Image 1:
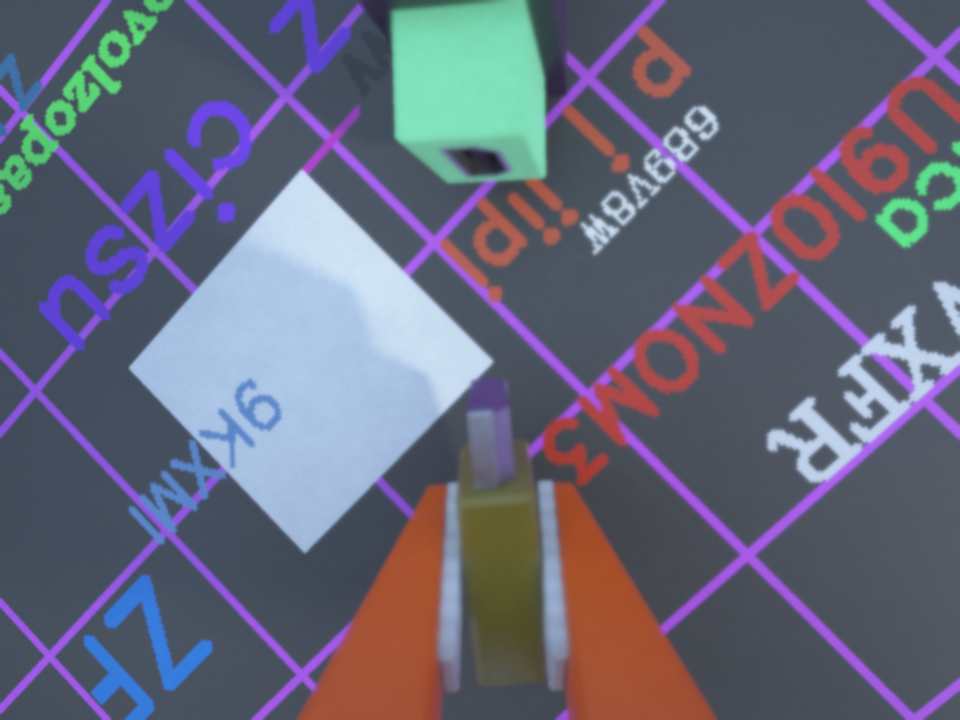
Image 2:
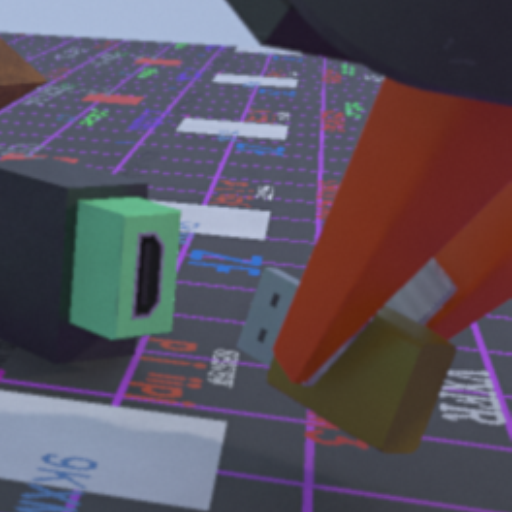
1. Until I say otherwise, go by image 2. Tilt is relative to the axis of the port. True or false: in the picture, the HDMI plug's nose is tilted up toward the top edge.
True
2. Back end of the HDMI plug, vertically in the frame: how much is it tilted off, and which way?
9.2°, down
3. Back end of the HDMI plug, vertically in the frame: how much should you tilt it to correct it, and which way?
9.2°, up
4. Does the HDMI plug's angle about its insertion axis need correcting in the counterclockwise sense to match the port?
Yes.
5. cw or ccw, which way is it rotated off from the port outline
cw
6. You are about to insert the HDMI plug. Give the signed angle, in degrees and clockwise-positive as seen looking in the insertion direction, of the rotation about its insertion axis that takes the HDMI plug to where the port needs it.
-8.5°
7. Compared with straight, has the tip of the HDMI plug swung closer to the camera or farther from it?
closer
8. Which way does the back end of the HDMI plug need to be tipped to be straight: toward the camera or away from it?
The back end needs to be tipped toward the camera.
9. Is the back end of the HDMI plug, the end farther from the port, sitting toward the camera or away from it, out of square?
Away from it
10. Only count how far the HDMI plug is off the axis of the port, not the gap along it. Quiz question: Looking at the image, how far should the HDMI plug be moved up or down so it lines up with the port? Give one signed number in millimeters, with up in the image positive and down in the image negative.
-1 mm
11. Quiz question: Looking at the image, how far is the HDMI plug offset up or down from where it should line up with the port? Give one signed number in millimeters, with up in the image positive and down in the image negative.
+1 mm
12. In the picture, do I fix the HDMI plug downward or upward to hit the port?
Fix it downward in the picture.
